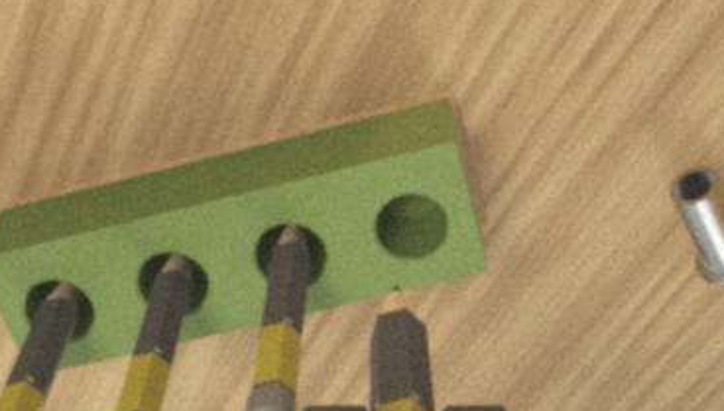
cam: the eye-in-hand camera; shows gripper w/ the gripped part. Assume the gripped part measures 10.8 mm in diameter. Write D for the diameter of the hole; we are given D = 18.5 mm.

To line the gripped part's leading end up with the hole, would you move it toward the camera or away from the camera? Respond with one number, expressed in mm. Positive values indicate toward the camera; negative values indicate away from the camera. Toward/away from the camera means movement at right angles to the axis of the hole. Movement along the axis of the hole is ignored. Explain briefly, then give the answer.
Leading end at [396, 288], hole at [411, 228]
Gap along the axis ≈ 66.2 mm
Pushed straight in, it lands at [394, 153]
Its miss has a component of 75.6 px toward the camera
Scale that way ≈ 3.66 px/mm
Offset = 75.6 / 3.66 = 20.7 mm
Final answer: -20.7
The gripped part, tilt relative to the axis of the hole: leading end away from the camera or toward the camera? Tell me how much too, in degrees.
Away, 10°
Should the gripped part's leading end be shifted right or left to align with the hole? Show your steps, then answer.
Leading end at [396, 288], hole at [411, 228]
Gap along the axis ≈ 66.2 mm
Pushed straight in, it lands at [394, 153]
Its miss has a component of 15.2 px left
Scale that way ≈ 4.03 px/mm
Offset = 15.2 / 4.03 = 3.8 mm
Final answer: Right
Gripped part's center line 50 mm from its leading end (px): [400, 388]
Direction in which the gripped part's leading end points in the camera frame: [0.00, -0.39, 0.92]
